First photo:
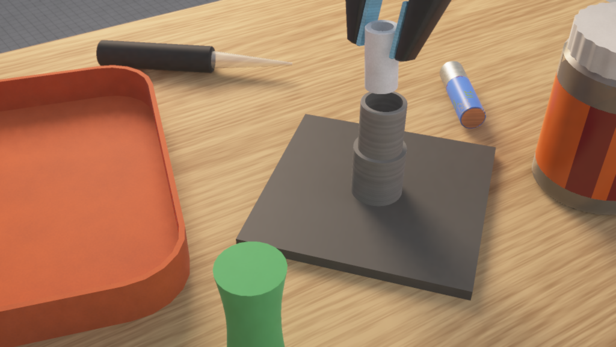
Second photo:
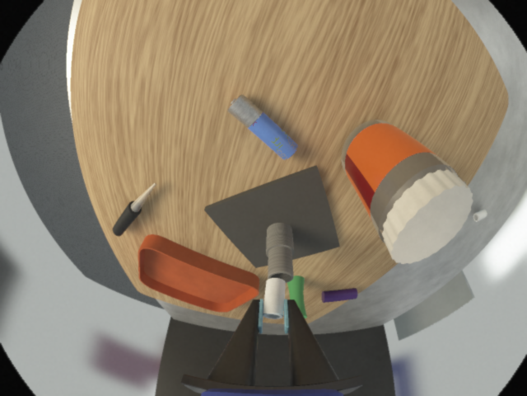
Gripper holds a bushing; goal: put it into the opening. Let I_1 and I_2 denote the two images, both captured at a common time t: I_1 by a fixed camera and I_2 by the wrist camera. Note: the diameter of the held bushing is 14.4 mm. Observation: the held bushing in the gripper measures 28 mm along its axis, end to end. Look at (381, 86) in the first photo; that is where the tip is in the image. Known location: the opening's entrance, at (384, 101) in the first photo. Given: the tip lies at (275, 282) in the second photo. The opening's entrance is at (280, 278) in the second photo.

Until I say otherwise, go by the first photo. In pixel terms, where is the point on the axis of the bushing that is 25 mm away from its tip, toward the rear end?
(382, 32)

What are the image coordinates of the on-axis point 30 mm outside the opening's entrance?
(389, 39)

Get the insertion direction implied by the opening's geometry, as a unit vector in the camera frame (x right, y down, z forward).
[0.00, 0.78, 0.63]

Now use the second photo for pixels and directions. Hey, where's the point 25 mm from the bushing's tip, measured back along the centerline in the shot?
(273, 313)

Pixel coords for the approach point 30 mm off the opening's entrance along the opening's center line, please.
(281, 314)

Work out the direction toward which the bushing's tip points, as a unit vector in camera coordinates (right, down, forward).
[0.10, -0.62, 0.78]

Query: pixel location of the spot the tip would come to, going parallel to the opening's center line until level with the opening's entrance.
(275, 276)

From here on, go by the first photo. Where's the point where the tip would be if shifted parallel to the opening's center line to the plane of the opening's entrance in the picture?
(380, 95)

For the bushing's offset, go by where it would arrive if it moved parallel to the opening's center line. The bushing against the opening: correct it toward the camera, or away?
toward the camera

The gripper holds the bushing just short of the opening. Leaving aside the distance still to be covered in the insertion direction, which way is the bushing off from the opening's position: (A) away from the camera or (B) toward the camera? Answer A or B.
A

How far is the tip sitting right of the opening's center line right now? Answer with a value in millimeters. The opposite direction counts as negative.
-1.8

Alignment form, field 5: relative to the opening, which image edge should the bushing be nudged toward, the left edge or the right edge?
Right edge

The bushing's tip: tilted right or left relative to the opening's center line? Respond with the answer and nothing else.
right

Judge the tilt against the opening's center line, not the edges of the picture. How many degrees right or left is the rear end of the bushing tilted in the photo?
3° left.
